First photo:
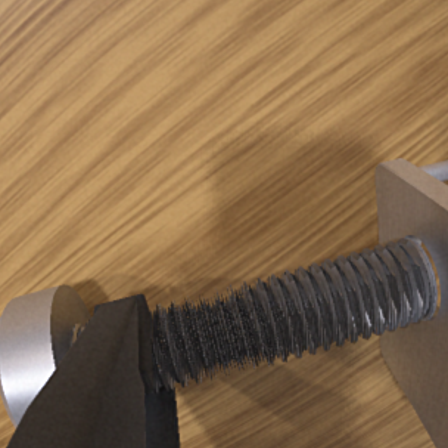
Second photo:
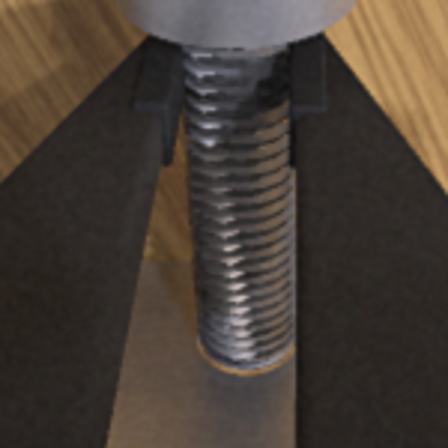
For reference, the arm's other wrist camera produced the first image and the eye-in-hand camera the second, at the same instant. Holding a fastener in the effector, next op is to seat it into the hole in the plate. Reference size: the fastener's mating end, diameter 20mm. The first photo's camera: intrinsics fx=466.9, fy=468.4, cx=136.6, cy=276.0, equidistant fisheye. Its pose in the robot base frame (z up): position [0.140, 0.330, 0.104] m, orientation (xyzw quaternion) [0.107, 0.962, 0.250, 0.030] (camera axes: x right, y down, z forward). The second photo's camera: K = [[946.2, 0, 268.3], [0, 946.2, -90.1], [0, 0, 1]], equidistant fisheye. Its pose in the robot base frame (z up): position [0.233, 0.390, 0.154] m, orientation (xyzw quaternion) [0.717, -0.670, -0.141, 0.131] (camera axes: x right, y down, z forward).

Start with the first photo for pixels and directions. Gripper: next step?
It's lined up and straight, so guide it straight in.
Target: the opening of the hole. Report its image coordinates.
[418, 278]
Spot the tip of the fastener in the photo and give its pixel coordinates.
[418, 278]
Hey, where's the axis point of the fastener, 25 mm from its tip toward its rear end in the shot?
[320, 307]
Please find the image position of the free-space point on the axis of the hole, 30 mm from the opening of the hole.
[299, 312]
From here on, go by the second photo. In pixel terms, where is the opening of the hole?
[247, 337]
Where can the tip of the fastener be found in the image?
[247, 336]
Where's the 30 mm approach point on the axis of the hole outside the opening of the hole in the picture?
[243, 228]
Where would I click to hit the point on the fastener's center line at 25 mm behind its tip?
[244, 247]
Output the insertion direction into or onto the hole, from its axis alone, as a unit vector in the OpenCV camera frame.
[0.01, 0.93, 0.38]
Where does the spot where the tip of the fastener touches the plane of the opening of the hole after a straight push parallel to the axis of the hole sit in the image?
[247, 337]
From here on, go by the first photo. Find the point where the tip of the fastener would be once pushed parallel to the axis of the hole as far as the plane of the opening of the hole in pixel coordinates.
[418, 278]
